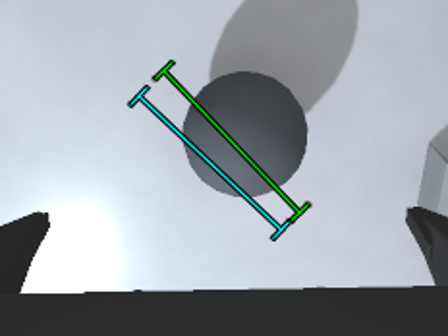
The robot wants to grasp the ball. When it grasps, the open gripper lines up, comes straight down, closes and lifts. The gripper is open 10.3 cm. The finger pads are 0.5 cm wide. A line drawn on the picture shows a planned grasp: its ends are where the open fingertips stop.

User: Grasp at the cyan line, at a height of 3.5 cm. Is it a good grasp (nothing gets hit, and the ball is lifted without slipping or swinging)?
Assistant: No.
